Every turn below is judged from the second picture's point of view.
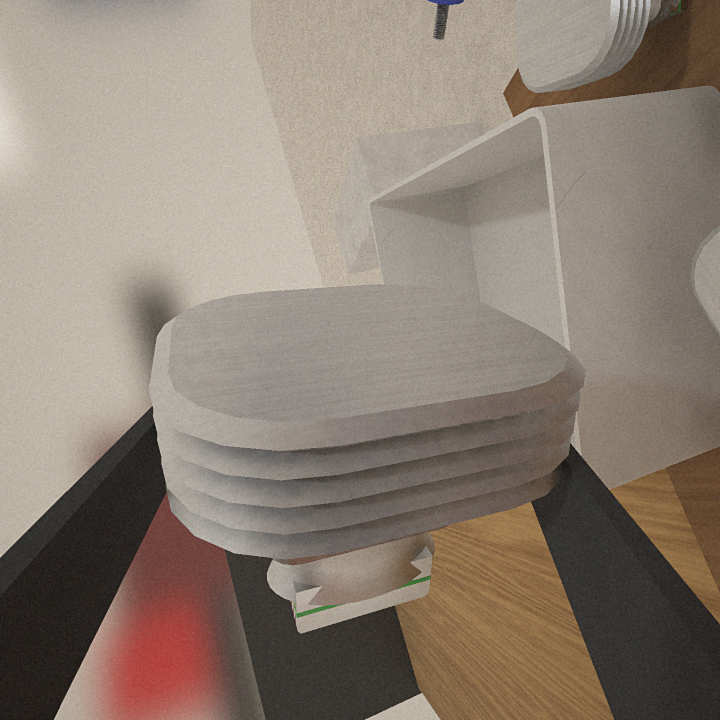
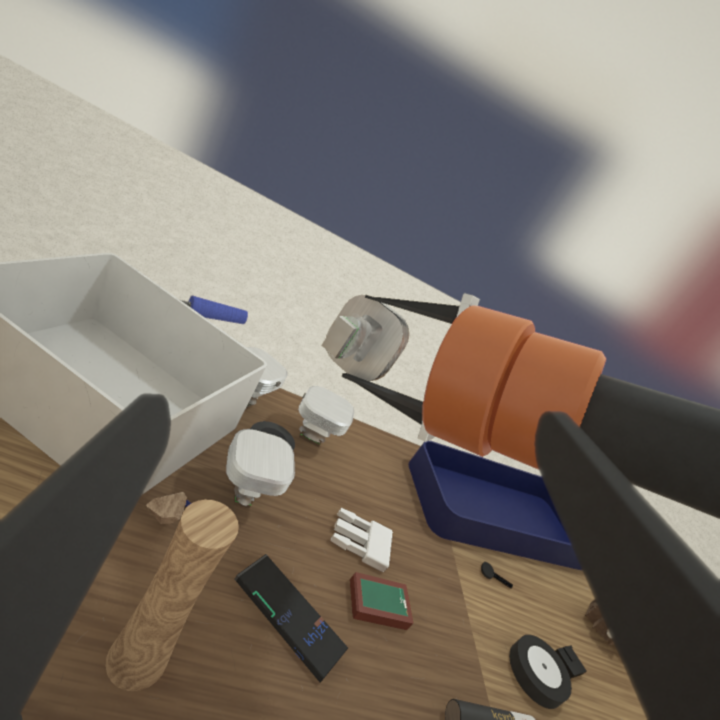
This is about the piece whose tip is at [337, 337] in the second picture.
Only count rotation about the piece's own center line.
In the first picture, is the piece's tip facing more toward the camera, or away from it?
Away
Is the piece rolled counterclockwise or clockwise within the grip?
Clockwise
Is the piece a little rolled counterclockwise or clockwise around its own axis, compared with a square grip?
Clockwise
